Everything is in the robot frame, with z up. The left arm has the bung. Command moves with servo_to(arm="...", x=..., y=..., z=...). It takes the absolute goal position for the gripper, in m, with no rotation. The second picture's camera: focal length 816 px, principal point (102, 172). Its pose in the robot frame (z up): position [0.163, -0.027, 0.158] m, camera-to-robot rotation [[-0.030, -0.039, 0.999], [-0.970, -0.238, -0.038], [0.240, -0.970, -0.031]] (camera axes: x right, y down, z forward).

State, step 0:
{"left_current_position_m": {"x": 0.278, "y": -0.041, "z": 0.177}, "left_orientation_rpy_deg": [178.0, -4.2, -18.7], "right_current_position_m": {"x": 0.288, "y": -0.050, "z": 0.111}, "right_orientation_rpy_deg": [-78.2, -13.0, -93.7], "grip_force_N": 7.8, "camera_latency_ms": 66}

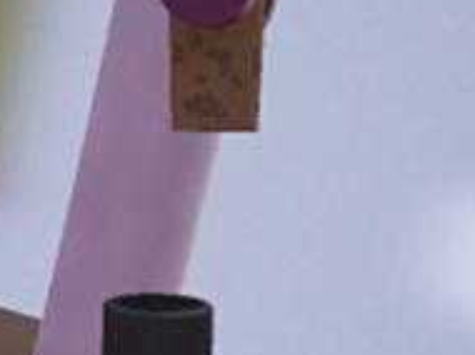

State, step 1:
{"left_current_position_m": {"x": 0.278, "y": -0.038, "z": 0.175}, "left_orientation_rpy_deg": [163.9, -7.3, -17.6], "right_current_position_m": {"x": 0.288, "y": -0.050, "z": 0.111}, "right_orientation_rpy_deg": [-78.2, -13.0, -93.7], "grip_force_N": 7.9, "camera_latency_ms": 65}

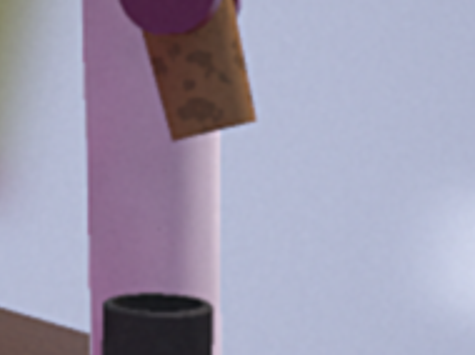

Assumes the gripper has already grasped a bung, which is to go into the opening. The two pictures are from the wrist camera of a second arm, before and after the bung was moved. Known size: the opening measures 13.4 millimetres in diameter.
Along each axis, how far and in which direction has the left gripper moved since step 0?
{"x": 0.000, "y": 0.003, "z": -0.002}
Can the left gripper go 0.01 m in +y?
servo_to(arm="left", x=0.278, y=-0.028, z=0.175)
